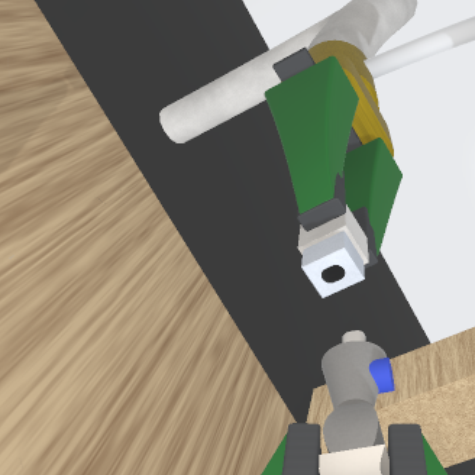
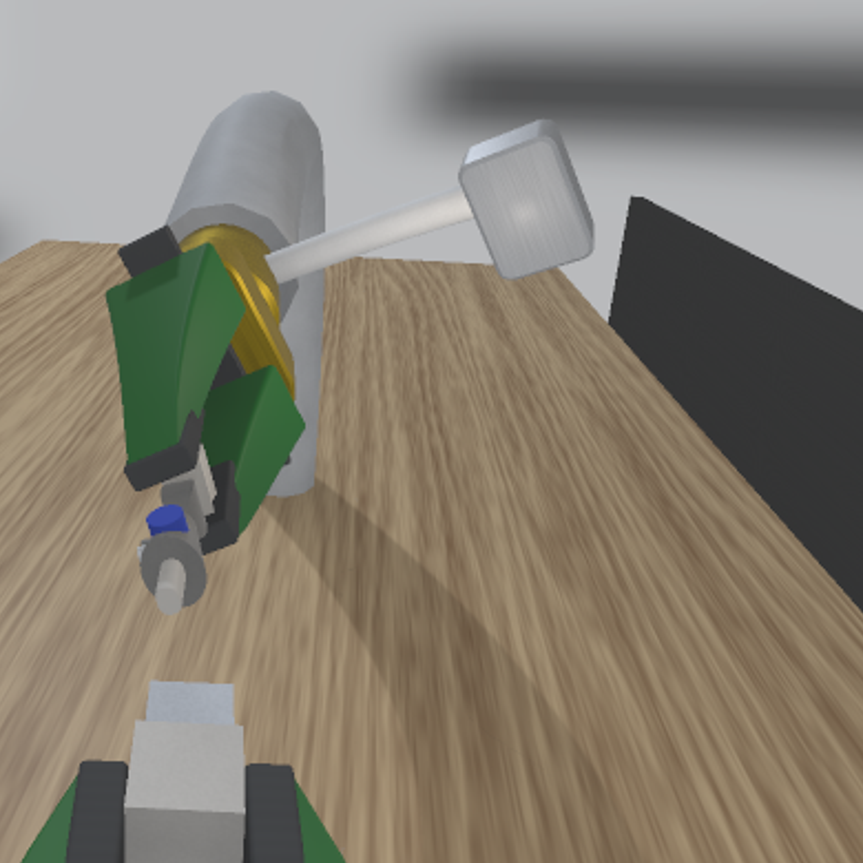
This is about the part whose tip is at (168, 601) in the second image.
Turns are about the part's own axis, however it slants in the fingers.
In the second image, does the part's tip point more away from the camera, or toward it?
Toward
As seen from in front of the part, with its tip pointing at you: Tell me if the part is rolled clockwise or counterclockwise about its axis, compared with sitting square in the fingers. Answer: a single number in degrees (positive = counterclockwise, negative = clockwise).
-13
